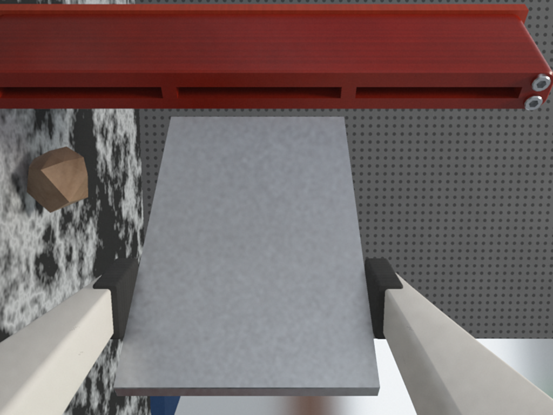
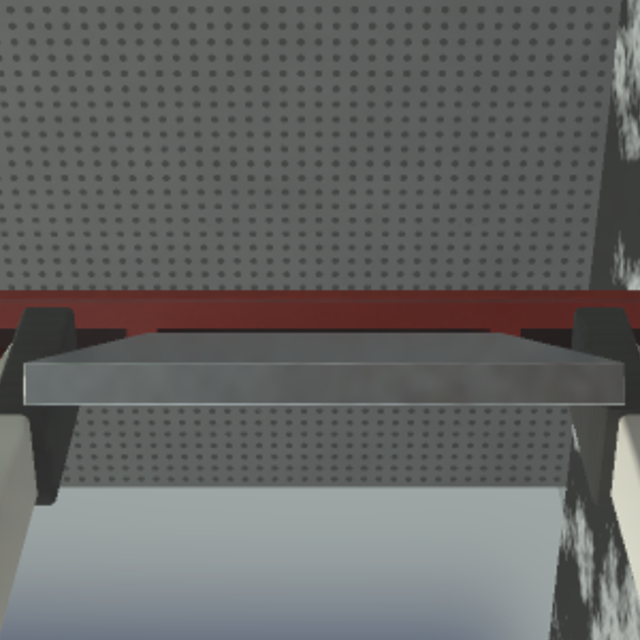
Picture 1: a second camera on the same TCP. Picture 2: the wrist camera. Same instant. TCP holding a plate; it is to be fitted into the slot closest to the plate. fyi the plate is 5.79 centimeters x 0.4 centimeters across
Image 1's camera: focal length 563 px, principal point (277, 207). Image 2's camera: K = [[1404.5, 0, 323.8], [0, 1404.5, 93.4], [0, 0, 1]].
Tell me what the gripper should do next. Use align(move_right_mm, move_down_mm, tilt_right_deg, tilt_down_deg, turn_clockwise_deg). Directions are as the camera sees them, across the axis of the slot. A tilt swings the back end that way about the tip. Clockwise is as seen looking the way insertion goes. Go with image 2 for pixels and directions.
align(-0.1, 0.2, 0, 0, 0)
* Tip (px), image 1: (257, 121)
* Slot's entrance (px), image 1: (258, 92)
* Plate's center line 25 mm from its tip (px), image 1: (255, 171)
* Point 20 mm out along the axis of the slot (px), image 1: (257, 127)
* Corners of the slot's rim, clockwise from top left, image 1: (175, 86), (341, 86), (340, 98), (177, 98)
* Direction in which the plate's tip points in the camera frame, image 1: [0.00, -0.72, 0.69]
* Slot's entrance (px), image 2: (323, 342)
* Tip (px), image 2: (324, 345)
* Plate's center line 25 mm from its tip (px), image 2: (324, 351)
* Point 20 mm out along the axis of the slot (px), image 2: (323, 347)
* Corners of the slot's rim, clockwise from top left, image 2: (156, 328), (491, 328), (491, 356), (156, 356)
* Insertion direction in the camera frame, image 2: [0.00, 0.14, 0.99]
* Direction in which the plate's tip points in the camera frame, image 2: [0.00, 0.14, 0.99]
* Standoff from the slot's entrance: 16.2 mm
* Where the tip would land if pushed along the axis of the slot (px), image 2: (324, 341)
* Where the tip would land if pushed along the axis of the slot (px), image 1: (258, 93)
